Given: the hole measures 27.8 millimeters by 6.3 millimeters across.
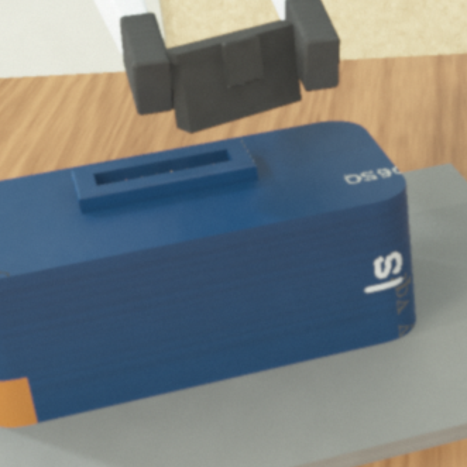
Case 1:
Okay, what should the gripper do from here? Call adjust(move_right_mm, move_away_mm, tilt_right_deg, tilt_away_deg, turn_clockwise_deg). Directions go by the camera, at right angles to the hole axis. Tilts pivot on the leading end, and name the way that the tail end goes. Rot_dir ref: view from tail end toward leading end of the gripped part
adjust(-17.1, -2.1, 0, -5, 21)
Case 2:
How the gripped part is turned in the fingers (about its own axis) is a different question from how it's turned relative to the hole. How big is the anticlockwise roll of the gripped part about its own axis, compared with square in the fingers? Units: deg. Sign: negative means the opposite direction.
21
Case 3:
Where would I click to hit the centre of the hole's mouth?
(163, 167)
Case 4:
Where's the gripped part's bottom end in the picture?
(240, 114)
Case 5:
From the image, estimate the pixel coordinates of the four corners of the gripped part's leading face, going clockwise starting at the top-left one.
(176, 129), (287, 96), (302, 101), (190, 134)
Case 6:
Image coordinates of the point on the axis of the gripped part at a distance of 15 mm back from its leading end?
(231, 43)
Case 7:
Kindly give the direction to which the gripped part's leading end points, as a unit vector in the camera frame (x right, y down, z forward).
[0.07, 0.92, 0.39]
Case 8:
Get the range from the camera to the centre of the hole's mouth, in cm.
28.4 cm
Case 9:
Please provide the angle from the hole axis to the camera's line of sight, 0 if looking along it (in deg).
66 deg
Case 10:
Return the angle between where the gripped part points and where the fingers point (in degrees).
68 deg
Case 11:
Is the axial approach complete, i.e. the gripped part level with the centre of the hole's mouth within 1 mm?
No
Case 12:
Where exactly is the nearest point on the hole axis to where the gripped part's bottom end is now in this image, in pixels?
(157, 129)
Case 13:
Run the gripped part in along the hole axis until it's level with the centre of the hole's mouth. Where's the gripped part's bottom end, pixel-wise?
(245, 151)
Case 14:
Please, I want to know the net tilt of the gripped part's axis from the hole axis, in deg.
5 deg
